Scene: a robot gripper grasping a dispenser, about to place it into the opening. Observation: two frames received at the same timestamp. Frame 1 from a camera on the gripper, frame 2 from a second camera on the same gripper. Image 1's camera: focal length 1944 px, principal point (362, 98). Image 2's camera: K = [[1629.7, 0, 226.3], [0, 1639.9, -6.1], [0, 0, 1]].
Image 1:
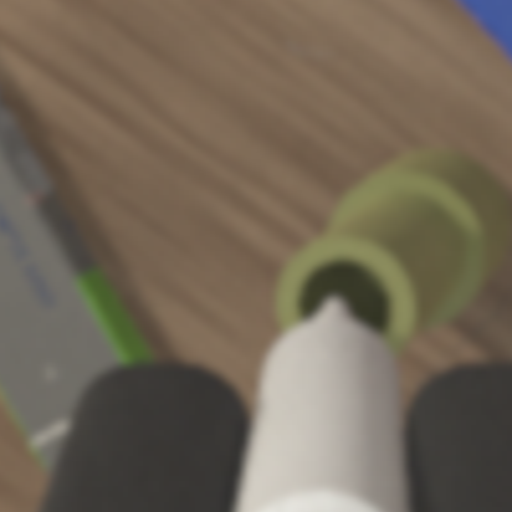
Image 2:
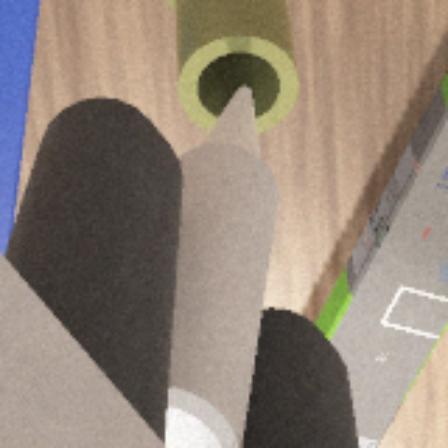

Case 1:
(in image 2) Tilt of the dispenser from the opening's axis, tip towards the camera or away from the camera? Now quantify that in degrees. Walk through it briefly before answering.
Tip at (244, 93)
50 mm back along its center line: (191, 324)
If it were straight, that would be at (275, 419)
The difference has a component of 90.5 px towards the camera
At about 8.75 px/mm, that's 90.5 / 8.75 = 10.3 mm
Its rear end leans asin(10.3 / 50) = 12° that way, so its tip points away from the camera
=> away, 12 degrees

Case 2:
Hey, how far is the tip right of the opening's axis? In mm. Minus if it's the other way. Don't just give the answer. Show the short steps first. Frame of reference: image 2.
Tip at (244, 93), opening at (238, 87)
Gap along the axis ≈ 0.4 mm
Pushed straight in, it lands at (244, 91)
Its miss has a component of 5.0 px right
Scale that way ≈ 8.85 px/mm
Offset = 5.0 / 8.85 = 0.6 mm
=> +0.6

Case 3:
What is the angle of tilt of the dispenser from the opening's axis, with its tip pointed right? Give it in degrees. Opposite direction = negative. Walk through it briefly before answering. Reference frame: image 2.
Tip at (244, 93)
50 mm back along its center line: (191, 324)
If it were straight, that would be at (275, 419)
The difference has a component of 73.5 px left
At about 11.71 px/mm, that's 73.5 / 11.71 = 6.3 mm
Its rear end leans asin(6.3 / 50) = 7° that way, so its tip points right
=> +7
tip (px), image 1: (335, 308)
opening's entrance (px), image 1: (344, 306)
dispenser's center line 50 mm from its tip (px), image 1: (325, 482)
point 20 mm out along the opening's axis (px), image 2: (248, 197)
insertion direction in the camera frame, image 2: [-0.05, -0.51, 0.86]
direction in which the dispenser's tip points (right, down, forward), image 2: [0.10, -0.33, 0.94]
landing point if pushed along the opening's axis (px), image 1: (336, 307)

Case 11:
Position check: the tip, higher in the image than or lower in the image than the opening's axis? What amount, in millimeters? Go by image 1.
lower, 0.1 mm

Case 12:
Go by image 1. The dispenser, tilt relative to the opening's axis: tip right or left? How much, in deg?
left, 14 degrees

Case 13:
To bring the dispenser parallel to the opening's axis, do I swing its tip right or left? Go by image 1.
right
